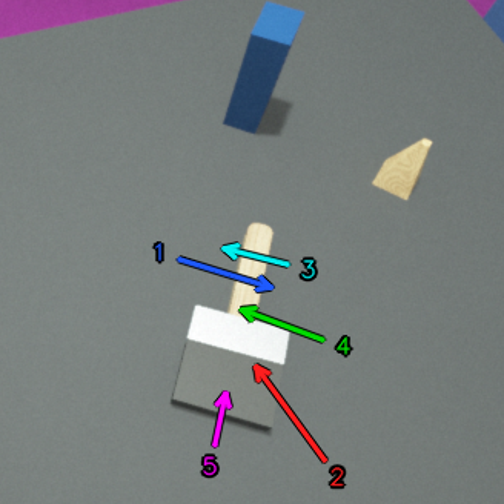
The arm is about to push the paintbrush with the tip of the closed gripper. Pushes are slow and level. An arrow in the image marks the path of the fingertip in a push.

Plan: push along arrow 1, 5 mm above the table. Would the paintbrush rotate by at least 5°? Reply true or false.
true
